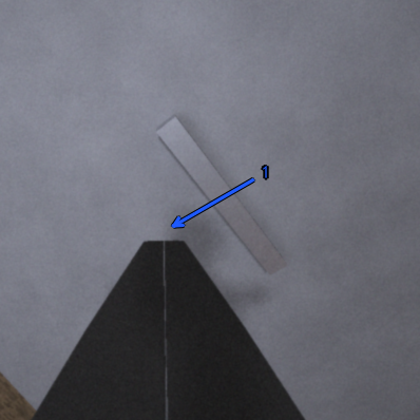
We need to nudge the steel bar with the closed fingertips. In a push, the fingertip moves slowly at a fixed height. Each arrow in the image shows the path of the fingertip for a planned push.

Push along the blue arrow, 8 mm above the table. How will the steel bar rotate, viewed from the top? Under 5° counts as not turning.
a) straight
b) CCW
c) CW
b
